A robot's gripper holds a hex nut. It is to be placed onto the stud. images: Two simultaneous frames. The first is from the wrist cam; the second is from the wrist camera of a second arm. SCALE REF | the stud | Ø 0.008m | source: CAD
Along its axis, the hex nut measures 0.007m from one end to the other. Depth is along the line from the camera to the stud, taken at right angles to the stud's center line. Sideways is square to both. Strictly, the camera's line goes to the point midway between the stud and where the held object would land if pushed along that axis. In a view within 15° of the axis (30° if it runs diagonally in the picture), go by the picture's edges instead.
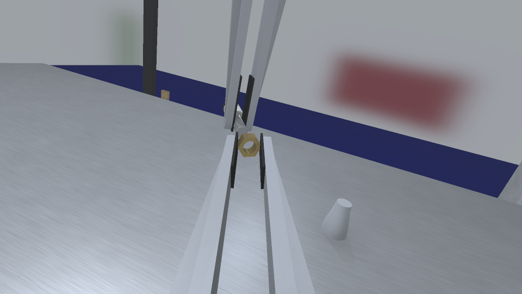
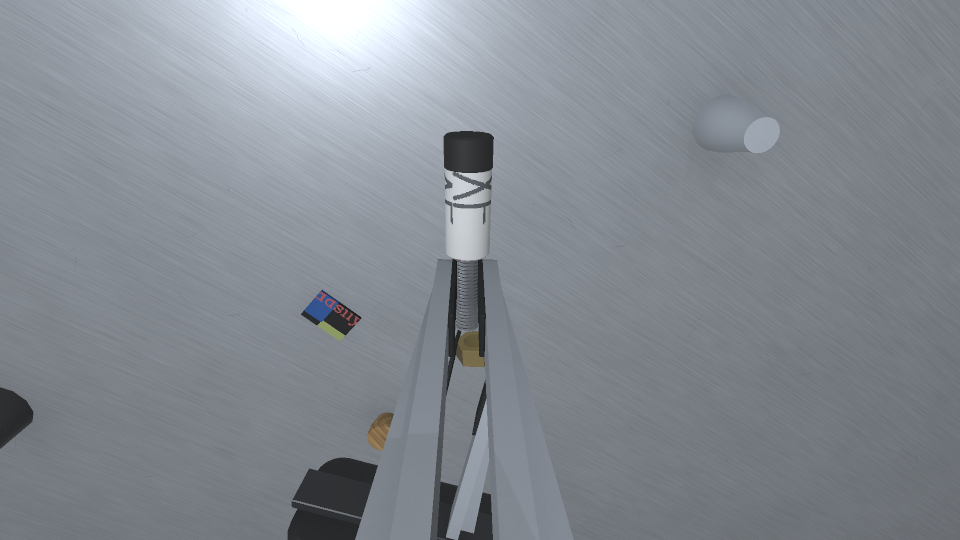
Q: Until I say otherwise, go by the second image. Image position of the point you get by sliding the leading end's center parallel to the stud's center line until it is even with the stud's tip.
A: x=475, y=320
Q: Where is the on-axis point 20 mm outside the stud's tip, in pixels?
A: x=466, y=373
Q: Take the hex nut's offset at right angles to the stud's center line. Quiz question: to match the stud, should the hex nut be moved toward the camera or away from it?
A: Toward it
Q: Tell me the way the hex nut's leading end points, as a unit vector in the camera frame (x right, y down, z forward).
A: [-0.04, -0.90, -0.44]
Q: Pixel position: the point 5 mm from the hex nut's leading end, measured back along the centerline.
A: x=475, y=351
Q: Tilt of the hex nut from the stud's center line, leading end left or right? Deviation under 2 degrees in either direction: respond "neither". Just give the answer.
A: left
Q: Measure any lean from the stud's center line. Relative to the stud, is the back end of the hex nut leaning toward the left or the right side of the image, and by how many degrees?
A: Toward the right side, 3 degrees
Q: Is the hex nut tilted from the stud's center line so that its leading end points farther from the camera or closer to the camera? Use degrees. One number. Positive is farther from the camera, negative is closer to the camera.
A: -1
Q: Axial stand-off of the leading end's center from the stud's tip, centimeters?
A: 0.8 cm
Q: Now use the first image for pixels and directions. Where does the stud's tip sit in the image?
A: x=241, y=132
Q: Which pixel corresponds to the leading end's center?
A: x=247, y=142
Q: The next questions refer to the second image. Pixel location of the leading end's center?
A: x=474, y=340
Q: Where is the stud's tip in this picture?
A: x=466, y=326
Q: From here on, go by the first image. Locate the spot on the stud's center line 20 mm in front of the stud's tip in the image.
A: x=246, y=144
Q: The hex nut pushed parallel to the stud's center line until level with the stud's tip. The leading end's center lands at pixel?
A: x=245, y=137
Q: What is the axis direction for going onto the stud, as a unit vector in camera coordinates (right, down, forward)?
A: [-0.22, -0.40, 0.89]
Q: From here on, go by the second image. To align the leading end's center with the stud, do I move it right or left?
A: left
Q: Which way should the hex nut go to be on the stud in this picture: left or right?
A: left
